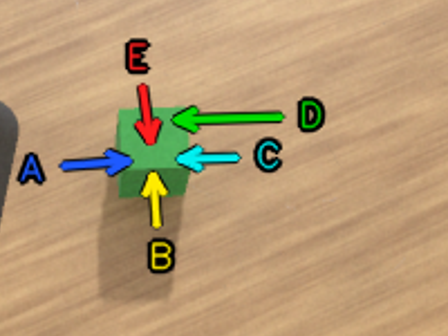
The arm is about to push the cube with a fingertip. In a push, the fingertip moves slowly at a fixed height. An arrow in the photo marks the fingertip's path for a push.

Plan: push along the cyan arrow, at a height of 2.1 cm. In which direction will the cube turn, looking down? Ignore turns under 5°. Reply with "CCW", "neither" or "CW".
CW
